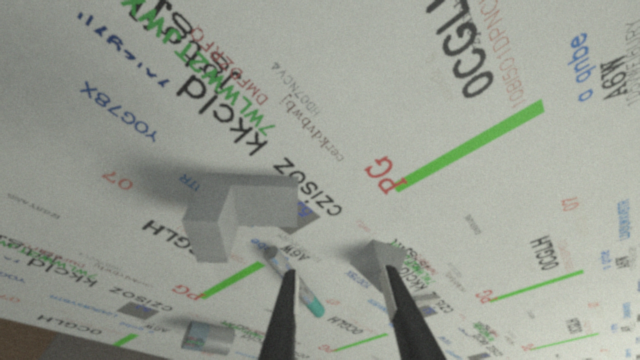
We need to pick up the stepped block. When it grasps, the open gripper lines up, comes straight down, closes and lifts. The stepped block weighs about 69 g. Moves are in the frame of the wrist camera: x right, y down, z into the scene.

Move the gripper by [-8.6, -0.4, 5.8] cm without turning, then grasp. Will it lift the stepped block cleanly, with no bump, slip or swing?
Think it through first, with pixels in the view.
Open fingertips: [181, 236] and [236, 234]
Their height above the table: 4.2 cm
Way in: clear.
The fingers overlap it by 0.7 cm from their tips.
Width at the pads: 2.2 cm
Once gripped, the pads press on it about 5° from head-on.
Weight: about 69 g
Center of mass: [237, 210], 1.3 cm horizontally from the middle of where it's gripped
The pads can hold that.
Answer: Yes.

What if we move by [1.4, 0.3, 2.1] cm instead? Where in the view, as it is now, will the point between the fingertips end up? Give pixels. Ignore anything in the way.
[363, 264]

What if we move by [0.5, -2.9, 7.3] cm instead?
[338, 198]

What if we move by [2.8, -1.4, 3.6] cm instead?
[380, 227]

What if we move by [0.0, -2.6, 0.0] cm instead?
[339, 215]

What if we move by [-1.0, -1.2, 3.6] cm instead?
[317, 231]

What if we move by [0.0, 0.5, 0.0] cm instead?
[338, 283]

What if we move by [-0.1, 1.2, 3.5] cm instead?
[333, 270]

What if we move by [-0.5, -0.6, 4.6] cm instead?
[326, 236]
